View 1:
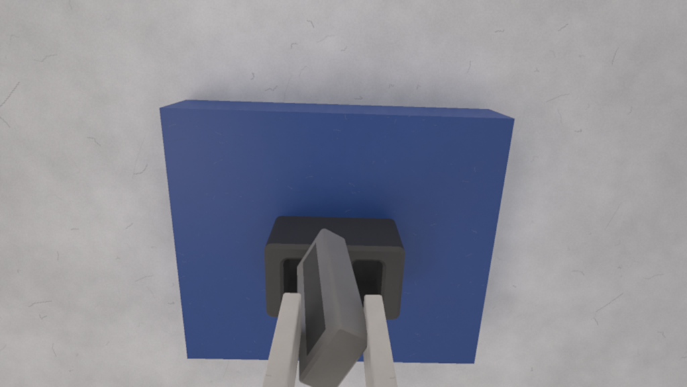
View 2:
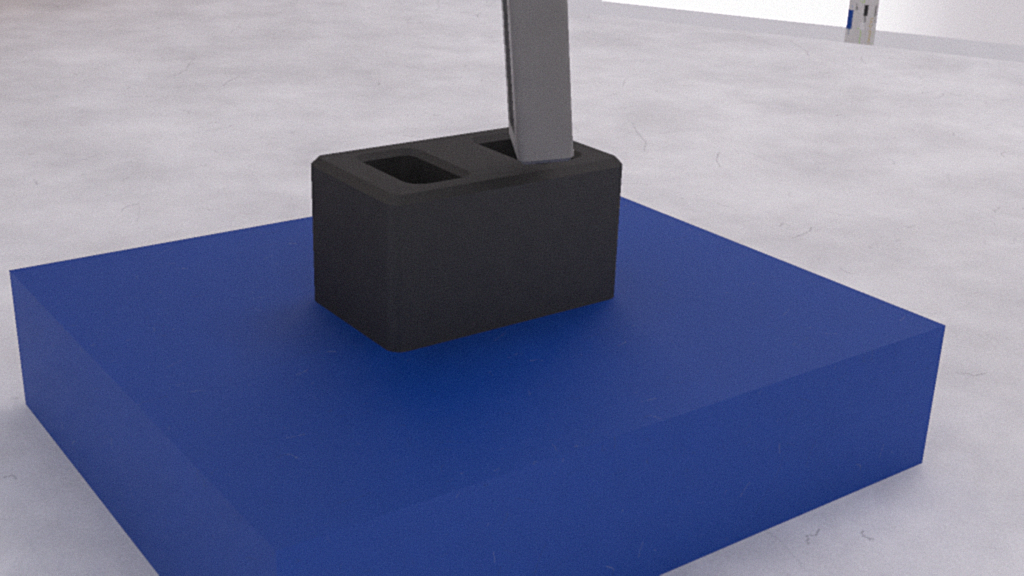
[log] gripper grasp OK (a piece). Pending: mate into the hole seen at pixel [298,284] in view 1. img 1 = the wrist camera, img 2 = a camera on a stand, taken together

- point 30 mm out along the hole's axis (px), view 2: (530, 24)
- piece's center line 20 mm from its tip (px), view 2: (536, 61)
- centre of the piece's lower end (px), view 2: (540, 147)
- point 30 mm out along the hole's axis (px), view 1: (291, 323)
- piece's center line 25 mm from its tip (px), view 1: (324, 283)
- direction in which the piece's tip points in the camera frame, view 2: [0.06, 0.91, 0.42]

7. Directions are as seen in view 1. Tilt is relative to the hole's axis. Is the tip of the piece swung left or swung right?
It's swung left.

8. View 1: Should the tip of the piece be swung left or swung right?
It should be swung right.
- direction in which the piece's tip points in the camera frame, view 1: [-0.11, -0.33, 0.94]
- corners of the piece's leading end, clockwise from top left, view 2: (513, 135), (556, 131), (569, 160), (523, 164)

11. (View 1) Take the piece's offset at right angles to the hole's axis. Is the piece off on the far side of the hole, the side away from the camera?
No
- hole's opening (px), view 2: (525, 146)

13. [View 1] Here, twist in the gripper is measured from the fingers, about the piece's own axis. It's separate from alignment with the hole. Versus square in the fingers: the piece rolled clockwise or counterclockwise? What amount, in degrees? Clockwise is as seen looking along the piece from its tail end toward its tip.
30° clockwise

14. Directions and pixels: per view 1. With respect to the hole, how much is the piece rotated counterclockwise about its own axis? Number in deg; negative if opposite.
-30

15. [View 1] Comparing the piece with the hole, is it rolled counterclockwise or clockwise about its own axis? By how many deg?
30° clockwise
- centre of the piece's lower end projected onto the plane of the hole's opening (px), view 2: (539, 172)
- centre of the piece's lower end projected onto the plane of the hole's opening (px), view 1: (321, 247)
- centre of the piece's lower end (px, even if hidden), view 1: (320, 253)

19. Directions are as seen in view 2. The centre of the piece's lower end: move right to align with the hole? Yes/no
no

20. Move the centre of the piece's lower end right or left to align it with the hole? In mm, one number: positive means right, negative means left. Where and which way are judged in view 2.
-3
